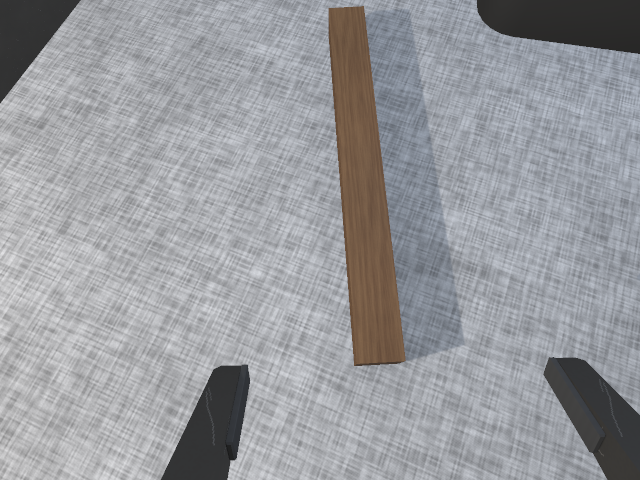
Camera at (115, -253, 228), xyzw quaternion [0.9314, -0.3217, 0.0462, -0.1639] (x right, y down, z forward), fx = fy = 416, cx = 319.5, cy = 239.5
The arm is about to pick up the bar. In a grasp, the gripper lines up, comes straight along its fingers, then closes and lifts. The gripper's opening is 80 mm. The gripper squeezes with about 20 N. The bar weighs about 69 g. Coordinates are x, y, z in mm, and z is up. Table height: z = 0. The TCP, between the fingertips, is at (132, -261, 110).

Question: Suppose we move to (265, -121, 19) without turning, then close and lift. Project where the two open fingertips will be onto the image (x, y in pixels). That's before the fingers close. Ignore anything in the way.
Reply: (321, 58) and (448, 54)

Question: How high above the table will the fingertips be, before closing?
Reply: 19 mm

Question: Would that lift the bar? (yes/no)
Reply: yes

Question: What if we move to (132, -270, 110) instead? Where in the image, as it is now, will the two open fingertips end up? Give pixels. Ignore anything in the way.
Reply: (268, 400) and (571, 393)

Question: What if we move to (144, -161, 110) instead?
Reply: (112, 110) and (345, 102)

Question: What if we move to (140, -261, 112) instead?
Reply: (271, 353) and (568, 346)
